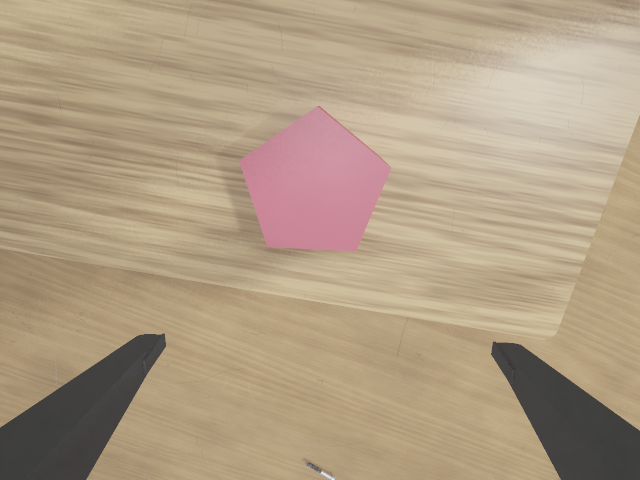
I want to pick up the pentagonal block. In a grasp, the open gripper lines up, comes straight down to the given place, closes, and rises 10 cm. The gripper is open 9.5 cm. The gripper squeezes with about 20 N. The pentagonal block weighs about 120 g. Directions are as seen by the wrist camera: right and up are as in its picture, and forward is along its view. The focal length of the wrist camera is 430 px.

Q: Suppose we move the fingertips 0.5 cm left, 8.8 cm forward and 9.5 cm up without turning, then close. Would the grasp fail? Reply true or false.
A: true
